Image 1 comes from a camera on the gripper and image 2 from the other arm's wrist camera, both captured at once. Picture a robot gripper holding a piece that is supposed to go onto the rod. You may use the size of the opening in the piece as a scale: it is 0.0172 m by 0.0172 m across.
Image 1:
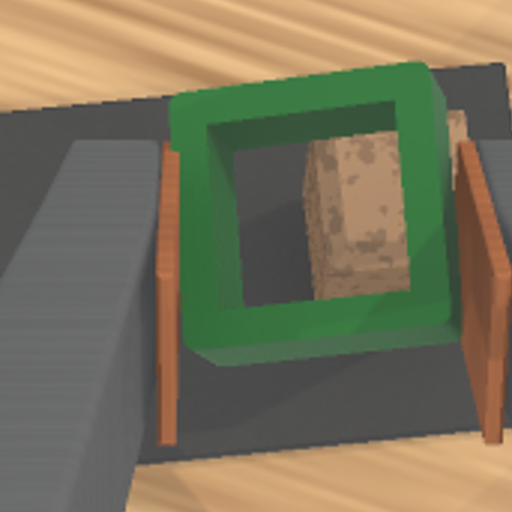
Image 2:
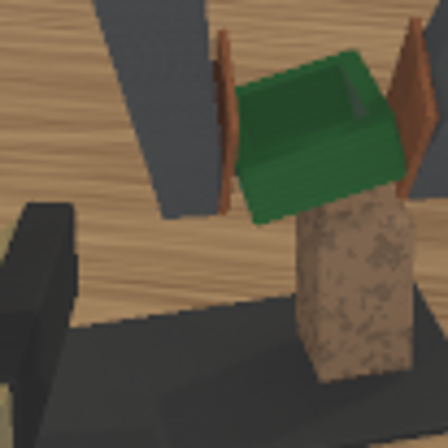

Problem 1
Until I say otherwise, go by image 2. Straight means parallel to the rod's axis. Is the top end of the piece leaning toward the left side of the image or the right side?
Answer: Left side
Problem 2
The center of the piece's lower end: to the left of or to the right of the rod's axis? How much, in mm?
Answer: 6.1 mm left
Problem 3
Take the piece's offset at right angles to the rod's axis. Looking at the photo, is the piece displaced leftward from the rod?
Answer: Yes
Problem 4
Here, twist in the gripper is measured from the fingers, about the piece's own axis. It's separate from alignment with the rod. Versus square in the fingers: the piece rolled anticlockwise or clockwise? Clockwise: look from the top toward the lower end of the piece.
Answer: anticlockwise
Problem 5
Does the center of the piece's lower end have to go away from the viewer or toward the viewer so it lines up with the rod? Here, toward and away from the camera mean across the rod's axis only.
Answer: away
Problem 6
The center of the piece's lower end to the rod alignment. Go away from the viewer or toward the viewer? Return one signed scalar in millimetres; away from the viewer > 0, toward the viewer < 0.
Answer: 7.8
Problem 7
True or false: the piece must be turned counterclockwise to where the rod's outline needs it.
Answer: True
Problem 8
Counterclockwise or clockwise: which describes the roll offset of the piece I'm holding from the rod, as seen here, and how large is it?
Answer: Clockwise, 2°.
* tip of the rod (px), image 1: (398, 186)
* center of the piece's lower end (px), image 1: (329, 229)
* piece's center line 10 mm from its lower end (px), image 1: (307, 206)
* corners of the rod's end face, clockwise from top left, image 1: (334, 136), (448, 125), (462, 235), (347, 247)
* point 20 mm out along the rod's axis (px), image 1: (415, 132)
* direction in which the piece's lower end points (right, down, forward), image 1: [0.24, 0.20, 0.95]
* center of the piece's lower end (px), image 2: (315, 163)
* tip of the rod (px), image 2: (354, 194)
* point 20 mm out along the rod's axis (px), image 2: (355, 82)
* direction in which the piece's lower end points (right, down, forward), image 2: [0.24, 0.82, 0.51]
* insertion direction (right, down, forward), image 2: [0.01, 0.87, 0.49]
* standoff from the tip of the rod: 10.2 mm
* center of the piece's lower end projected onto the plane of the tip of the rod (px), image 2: (315, 219)
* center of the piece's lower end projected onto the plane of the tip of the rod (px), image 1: (324, 251)
